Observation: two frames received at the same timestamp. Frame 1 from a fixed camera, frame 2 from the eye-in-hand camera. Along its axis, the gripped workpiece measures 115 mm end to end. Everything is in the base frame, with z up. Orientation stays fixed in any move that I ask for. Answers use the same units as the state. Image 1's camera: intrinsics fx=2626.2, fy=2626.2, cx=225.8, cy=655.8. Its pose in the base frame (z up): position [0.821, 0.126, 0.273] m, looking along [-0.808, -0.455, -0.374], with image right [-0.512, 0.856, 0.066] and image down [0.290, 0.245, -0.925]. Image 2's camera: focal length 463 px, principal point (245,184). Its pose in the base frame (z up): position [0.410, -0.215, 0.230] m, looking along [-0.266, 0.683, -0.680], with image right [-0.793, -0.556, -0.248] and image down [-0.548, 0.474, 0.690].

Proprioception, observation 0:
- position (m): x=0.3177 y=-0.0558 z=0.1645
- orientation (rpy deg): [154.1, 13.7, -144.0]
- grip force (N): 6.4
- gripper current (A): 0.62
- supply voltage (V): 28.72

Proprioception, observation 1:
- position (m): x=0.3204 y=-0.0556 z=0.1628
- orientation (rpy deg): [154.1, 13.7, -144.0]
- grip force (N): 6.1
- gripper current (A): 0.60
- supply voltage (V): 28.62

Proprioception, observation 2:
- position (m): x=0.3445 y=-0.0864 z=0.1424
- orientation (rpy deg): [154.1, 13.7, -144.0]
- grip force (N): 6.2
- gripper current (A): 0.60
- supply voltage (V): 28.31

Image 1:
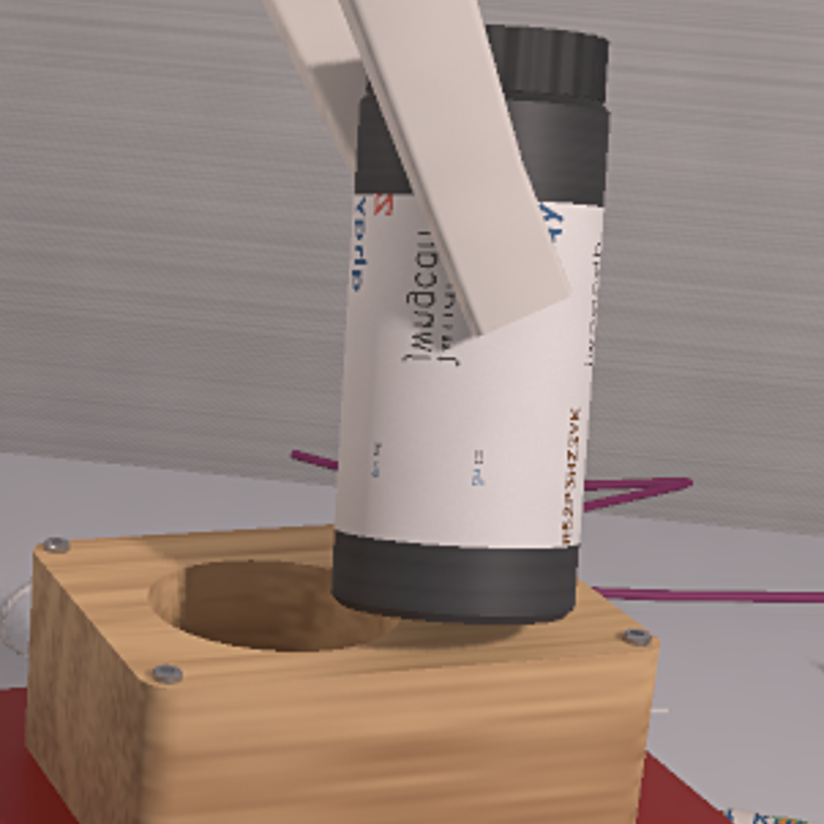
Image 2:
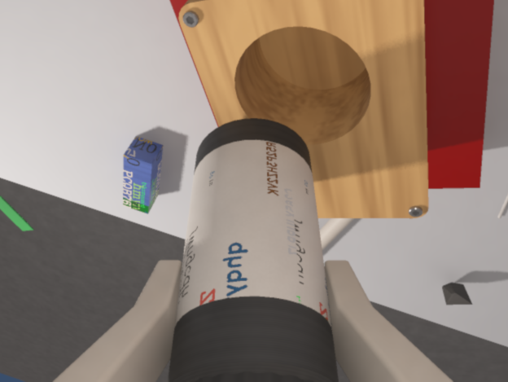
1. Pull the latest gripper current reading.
0.60 A
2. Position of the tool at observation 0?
x=0.3177 y=-0.0558 z=0.1645
